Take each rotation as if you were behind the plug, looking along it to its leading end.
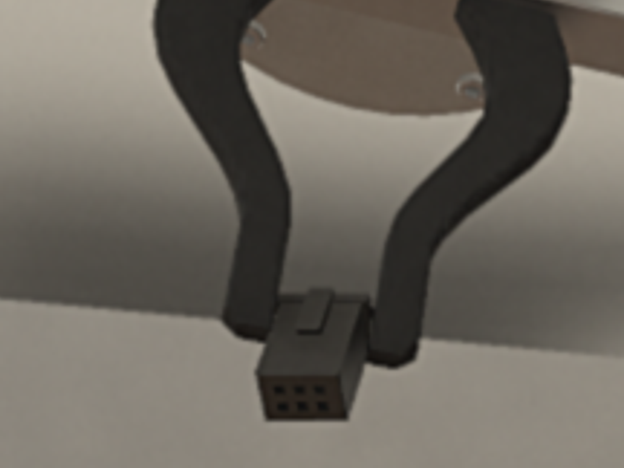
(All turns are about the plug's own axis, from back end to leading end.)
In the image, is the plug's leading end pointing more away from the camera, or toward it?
toward
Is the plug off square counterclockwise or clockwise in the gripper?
clockwise
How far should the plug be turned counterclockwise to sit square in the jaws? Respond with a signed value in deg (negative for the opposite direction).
+19
